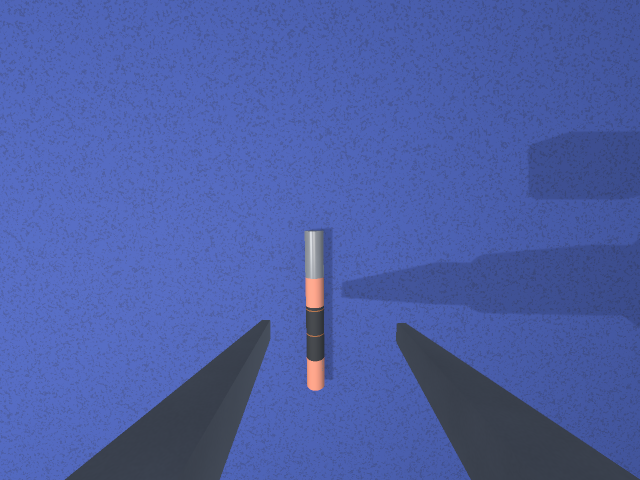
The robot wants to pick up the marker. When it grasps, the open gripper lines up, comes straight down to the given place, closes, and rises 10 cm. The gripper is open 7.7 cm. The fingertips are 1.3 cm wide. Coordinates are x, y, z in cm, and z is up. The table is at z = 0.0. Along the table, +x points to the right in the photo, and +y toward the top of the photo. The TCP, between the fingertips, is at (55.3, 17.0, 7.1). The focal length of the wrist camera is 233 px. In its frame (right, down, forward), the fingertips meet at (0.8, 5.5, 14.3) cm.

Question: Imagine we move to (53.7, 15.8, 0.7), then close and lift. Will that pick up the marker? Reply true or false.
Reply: true

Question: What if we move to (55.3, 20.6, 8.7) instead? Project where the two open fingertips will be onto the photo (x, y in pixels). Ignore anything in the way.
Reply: (262, 276) and (408, 279)

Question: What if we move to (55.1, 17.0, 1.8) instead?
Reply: (280, 299) and (372, 301)

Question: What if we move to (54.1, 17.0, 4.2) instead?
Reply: (262, 310) and (366, 312)

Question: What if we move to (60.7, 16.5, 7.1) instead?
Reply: (358, 336) and (483, 339)

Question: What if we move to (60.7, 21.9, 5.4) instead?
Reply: (355, 245) and (470, 247)

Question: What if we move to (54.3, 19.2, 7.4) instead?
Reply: (251, 295) and (381, 298)

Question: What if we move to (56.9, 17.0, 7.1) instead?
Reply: (295, 329) and (421, 331)
